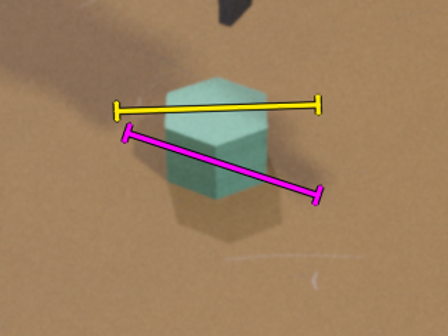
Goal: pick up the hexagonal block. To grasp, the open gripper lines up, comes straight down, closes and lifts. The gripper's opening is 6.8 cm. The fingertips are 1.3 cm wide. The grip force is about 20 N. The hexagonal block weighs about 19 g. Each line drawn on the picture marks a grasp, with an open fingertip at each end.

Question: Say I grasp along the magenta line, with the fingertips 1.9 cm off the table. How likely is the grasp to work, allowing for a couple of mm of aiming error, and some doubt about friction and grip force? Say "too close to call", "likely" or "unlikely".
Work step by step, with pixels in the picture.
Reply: Open fingertips: (127, 132) and (317, 195)
Way in: clear.
The fingers overlap it by 0.4 cm from their tips.
They only catch its edge, so the first finger pushes it aside.
Answer: unlikely
